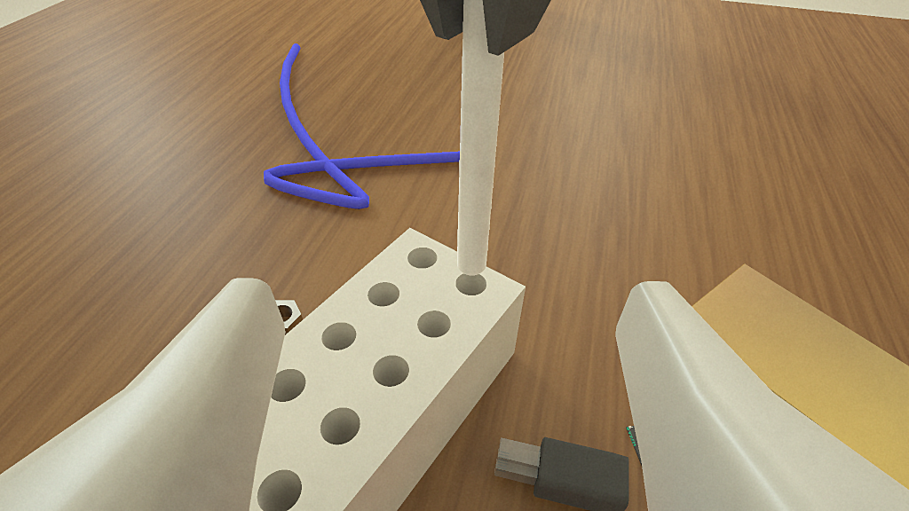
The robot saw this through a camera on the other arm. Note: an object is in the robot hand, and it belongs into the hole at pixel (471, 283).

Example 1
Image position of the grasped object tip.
(471, 265)
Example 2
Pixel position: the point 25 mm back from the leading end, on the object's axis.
(474, 210)
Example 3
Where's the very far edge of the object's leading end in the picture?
(472, 256)
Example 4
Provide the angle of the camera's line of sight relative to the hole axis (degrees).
42°
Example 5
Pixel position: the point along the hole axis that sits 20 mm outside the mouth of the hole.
(473, 246)
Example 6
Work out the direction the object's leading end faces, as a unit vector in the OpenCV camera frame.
[-0.01, 0.70, 0.71]
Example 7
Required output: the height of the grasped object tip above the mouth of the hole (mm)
19 mm
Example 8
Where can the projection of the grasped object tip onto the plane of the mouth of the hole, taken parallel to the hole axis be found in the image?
(469, 300)
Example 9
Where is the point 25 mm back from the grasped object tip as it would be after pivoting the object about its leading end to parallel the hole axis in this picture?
(474, 210)
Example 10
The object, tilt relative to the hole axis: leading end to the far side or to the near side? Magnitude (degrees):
0°
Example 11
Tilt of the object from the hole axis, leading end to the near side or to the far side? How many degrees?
0°
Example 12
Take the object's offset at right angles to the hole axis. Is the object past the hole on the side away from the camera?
No
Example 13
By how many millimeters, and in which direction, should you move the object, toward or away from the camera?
8 mm away from the camera
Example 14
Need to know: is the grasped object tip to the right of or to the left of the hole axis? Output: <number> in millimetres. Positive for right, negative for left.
0
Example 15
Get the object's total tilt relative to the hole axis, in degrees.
0°
